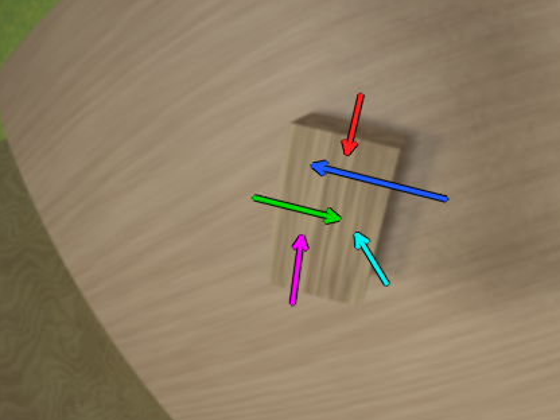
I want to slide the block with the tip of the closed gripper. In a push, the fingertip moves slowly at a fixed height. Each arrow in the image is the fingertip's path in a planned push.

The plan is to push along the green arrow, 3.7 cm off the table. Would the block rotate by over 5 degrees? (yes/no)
no
